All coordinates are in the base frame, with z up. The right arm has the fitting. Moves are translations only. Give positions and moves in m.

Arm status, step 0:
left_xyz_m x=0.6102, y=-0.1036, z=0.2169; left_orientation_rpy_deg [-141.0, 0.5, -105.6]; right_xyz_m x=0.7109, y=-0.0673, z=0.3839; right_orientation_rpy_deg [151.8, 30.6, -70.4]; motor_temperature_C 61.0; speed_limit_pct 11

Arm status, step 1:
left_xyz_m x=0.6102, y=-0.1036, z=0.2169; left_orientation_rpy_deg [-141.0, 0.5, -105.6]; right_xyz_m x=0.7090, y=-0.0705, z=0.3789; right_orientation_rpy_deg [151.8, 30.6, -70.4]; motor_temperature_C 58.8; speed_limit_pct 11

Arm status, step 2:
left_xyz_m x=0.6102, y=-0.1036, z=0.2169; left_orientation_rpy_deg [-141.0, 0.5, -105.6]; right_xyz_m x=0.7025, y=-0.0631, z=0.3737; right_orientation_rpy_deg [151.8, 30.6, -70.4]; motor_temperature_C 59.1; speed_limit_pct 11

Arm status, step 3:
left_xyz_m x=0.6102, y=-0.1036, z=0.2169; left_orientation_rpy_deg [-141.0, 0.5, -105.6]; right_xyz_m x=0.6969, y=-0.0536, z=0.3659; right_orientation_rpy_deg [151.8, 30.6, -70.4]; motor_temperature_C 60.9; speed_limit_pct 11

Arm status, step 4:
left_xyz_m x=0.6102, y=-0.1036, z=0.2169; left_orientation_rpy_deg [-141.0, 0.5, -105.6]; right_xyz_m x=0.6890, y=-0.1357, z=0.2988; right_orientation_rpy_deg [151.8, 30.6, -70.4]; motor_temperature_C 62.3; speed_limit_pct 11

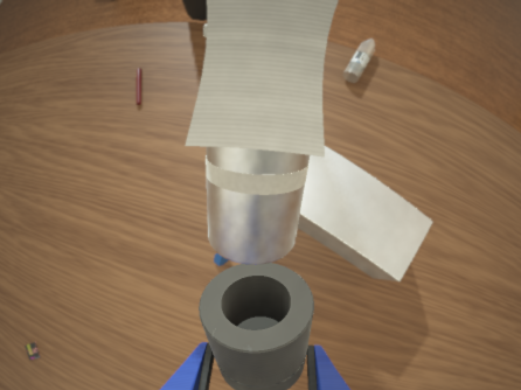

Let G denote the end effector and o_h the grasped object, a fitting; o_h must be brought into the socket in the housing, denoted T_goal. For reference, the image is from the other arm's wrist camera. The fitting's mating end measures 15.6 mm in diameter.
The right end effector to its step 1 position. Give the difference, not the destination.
x=0.0200, y=0.0652, z=0.0801
